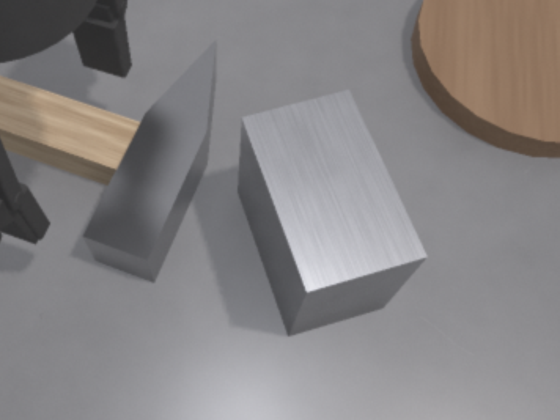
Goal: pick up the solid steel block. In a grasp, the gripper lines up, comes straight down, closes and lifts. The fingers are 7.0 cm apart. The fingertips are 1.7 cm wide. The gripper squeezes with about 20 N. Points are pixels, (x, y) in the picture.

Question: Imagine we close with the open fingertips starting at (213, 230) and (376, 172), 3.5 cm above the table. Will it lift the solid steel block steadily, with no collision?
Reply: Yes.
